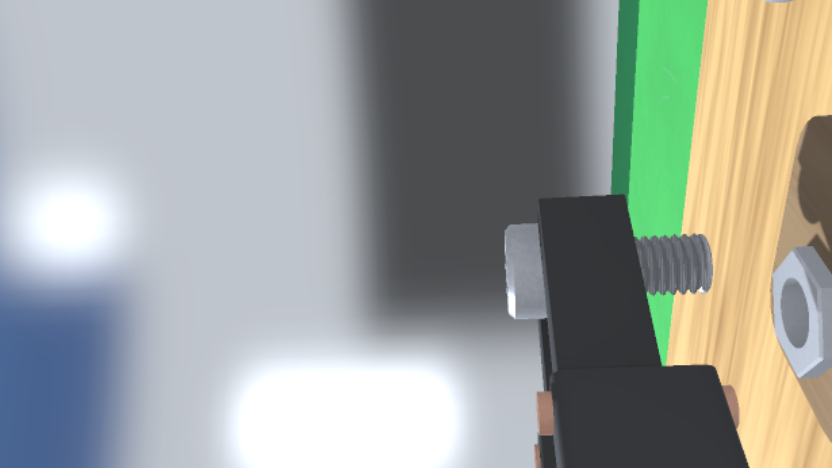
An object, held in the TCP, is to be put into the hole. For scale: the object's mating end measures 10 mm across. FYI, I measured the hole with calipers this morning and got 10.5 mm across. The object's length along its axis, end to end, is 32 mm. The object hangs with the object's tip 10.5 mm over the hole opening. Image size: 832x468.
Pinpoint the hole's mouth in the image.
(794, 312)

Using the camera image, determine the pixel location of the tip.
(704, 263)

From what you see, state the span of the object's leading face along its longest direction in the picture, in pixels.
59 px

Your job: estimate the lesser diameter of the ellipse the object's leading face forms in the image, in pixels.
16 px

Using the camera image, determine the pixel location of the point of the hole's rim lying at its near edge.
(808, 313)

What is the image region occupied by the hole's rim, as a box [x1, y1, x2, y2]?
[780, 277, 809, 348]

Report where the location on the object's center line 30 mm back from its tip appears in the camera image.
(518, 271)

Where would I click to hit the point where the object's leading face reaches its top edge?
(701, 233)

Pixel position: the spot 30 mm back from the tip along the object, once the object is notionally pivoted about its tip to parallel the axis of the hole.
(518, 271)

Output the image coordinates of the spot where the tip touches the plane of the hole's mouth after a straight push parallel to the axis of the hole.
(771, 260)

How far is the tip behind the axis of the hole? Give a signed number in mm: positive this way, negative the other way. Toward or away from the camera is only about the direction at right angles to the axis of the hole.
7.5

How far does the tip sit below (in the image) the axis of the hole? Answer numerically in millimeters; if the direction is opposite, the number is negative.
-8.2

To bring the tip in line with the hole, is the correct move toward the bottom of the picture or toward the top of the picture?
down
